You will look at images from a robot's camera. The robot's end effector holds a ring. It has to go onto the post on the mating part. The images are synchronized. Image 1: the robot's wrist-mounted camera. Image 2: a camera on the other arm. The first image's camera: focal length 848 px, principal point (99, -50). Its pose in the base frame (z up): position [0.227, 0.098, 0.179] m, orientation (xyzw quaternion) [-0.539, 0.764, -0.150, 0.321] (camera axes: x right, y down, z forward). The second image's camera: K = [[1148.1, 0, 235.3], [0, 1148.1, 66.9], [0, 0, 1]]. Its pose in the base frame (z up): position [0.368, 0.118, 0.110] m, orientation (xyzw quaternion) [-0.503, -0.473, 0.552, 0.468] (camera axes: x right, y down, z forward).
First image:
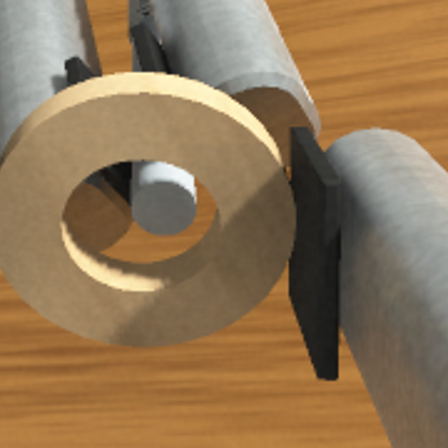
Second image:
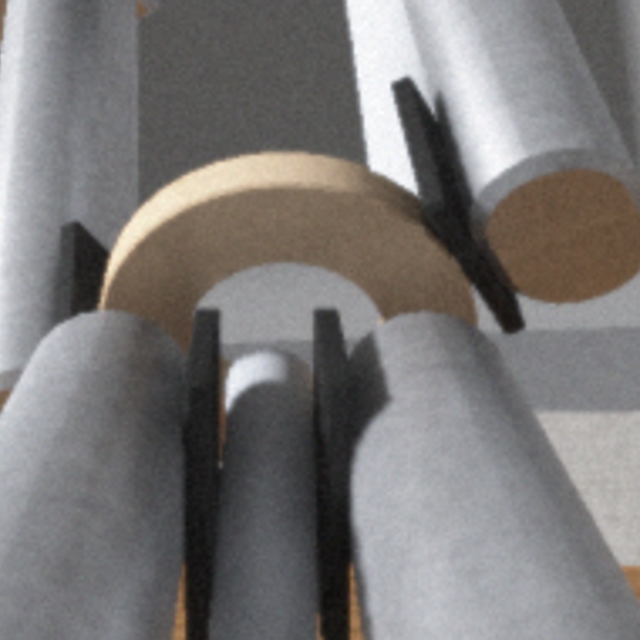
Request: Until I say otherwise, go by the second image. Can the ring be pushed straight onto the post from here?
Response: Yes. It's lined up and straight, so guide it straight on.
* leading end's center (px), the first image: (140, 201)
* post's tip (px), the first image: (164, 209)
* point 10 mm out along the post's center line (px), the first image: (167, 271)
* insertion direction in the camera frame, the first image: [0.04, -0.36, 0.93]
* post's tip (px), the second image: (271, 381)
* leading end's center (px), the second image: (286, 341)
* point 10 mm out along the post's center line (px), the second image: (273, 305)
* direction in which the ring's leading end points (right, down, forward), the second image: [-0.04, 0.48, -0.88]
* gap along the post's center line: 1.5 mm
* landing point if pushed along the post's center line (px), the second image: (286, 353)
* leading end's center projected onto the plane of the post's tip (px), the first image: (140, 192)
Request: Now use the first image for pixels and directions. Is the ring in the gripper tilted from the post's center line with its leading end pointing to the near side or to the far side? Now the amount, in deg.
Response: far side, 1°
